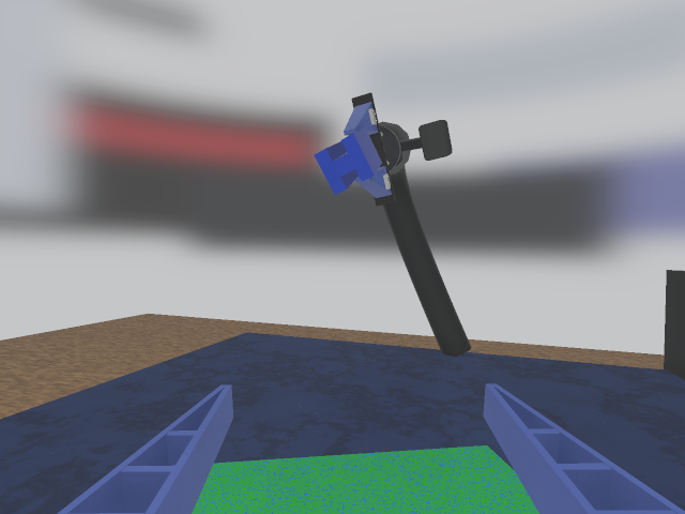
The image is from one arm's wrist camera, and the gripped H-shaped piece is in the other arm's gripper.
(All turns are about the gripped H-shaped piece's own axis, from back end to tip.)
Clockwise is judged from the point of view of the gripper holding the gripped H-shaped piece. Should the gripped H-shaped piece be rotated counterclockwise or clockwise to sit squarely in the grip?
counterclockwise
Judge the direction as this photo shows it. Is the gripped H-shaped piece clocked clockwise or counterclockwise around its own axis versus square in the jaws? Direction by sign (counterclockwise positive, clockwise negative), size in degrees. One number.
13
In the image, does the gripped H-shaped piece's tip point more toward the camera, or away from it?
toward
